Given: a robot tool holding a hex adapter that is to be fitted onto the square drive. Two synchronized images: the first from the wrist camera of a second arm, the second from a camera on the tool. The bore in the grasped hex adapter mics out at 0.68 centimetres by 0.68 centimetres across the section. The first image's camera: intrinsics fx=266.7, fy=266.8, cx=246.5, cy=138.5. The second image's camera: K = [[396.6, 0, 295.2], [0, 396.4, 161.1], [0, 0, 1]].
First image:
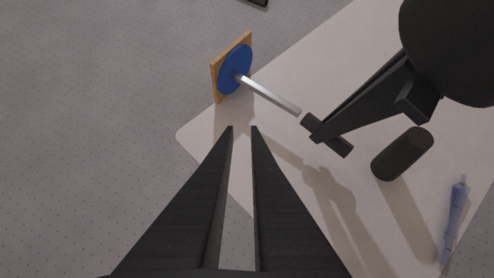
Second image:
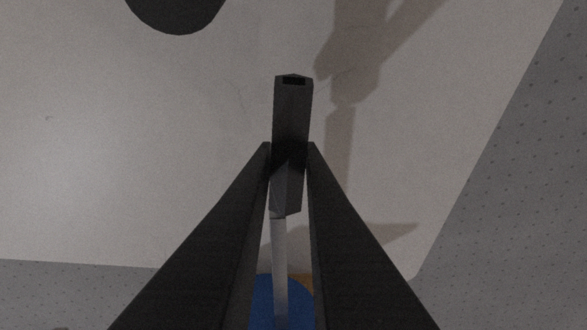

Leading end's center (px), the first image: (304, 117)
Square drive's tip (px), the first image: (300, 113)
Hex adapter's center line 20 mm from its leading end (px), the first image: (322, 132)
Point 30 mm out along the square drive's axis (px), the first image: (330, 131)
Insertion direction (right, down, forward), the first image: [-0.80, -0.53, 0.29]
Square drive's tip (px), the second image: (277, 212)
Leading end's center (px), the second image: (284, 205)
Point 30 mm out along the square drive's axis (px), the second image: (274, 146)
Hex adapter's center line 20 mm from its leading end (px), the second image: (288, 157)
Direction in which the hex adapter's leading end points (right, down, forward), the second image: [-0.07, 0.85, 0.52]
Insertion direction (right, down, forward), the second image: [0.00, 0.79, 0.62]
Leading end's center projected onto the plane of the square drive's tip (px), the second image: (285, 216)
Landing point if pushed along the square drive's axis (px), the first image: (298, 114)

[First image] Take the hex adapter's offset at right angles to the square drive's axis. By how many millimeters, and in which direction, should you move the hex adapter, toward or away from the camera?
3.3 mm away from the camera

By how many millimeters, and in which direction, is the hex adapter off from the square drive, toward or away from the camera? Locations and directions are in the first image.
3.3 mm toward the camera

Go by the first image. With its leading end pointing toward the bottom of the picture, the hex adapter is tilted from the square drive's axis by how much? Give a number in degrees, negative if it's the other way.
-7

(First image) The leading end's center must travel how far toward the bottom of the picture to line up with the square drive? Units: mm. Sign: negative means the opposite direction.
-1.0

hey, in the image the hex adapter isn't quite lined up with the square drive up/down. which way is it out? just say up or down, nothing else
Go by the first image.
down

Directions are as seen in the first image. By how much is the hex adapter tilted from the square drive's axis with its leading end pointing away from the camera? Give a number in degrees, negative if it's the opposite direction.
-3

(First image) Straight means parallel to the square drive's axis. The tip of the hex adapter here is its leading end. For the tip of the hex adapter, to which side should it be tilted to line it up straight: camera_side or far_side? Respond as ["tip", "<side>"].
["tip", "far_side"]
